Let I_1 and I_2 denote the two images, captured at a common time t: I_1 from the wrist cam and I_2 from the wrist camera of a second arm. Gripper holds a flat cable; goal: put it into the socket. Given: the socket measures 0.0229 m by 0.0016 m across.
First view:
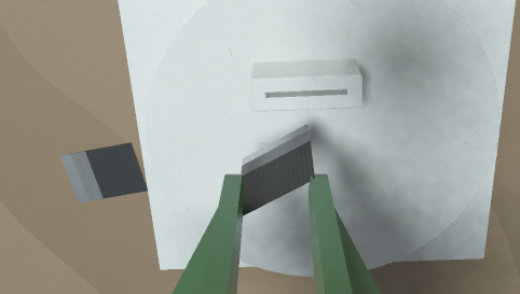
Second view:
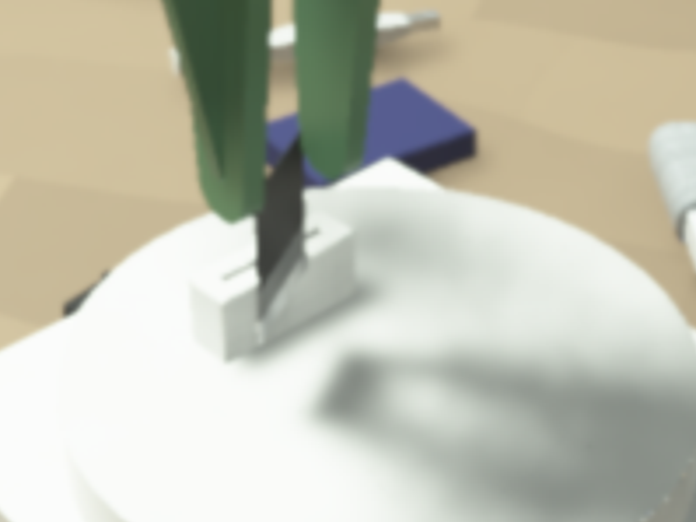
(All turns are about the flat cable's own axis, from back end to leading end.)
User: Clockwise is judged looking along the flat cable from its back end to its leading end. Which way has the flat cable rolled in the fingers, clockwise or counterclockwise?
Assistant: Counterclockwise

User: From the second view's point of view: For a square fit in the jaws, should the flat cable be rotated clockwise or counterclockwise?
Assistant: Clockwise

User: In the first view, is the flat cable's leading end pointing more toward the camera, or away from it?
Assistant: Away

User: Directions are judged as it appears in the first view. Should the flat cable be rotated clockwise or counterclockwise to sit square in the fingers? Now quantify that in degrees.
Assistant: Clockwise, 31 degrees

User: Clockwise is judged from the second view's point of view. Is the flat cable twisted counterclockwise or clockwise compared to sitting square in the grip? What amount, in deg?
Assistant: Counterclockwise, 31 degrees
